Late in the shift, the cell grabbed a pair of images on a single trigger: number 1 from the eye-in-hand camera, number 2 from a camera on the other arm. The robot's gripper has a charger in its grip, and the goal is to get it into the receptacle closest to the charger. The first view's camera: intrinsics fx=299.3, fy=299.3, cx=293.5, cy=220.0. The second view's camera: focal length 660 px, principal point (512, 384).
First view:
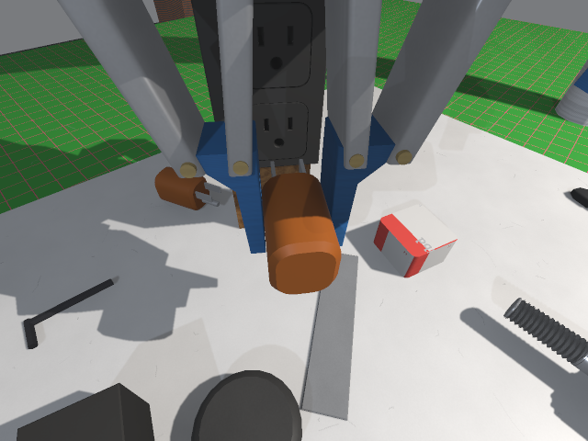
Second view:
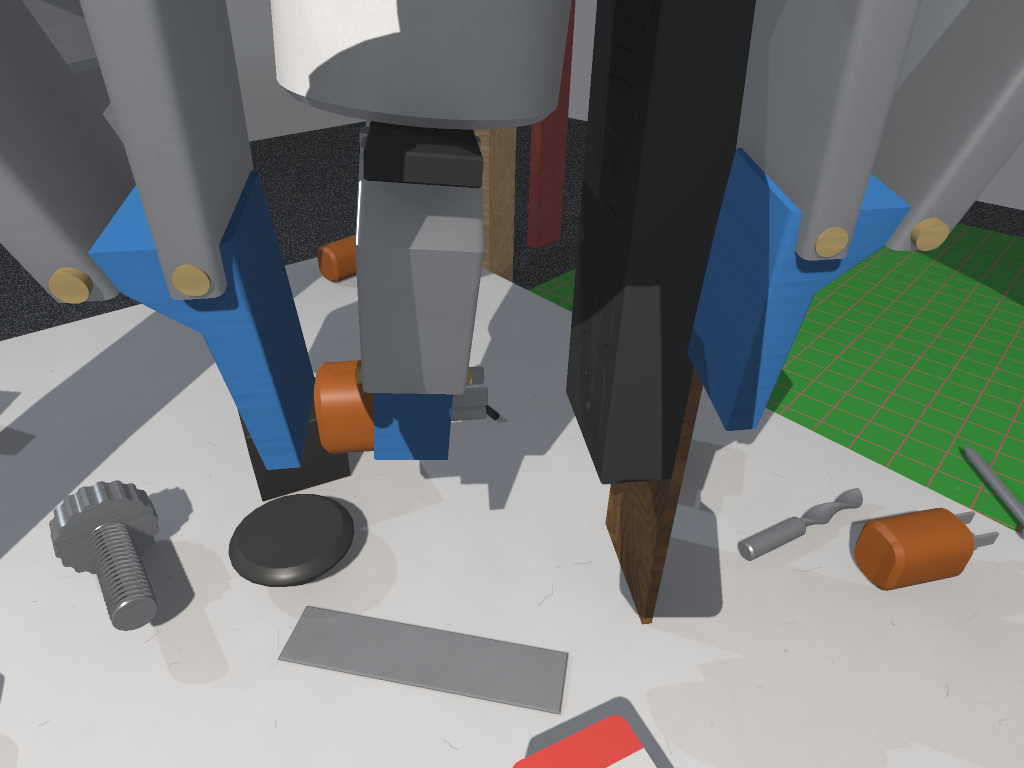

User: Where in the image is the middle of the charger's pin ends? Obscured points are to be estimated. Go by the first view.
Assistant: (286, 174)

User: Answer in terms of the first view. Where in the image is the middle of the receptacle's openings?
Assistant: (278, 133)

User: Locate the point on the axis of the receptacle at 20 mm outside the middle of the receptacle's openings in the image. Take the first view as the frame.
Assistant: (282, 154)

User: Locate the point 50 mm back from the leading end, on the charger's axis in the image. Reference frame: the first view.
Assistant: (303, 263)

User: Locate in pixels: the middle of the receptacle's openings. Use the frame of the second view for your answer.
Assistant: (589, 391)

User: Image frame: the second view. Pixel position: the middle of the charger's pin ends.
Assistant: (485, 397)

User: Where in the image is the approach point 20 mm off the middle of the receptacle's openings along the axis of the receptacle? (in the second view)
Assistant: (532, 394)

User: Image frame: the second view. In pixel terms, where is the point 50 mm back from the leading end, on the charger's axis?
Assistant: (335, 407)

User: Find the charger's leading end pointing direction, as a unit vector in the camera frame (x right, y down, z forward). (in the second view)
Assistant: [0.99, -0.06, 0.13]

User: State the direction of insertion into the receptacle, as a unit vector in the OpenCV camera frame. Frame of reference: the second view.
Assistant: [0.99, -0.06, 0.13]

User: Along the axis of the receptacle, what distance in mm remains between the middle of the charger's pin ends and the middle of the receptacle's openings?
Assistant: 36.4 mm

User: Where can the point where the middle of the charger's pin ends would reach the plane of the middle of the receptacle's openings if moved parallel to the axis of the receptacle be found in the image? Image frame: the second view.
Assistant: (589, 391)

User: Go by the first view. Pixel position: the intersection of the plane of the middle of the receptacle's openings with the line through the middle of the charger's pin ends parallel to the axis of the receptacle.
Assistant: (278, 133)

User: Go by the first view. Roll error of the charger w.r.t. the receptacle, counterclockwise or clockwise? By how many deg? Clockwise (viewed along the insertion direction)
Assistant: 0°
